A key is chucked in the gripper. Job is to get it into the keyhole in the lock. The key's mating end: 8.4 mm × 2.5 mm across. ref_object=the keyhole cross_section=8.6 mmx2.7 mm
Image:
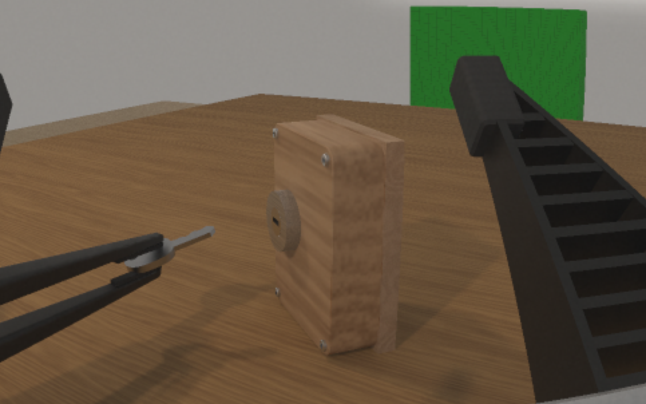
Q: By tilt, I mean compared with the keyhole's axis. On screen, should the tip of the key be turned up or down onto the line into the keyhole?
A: down

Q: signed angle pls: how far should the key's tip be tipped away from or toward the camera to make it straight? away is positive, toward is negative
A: +4.8°
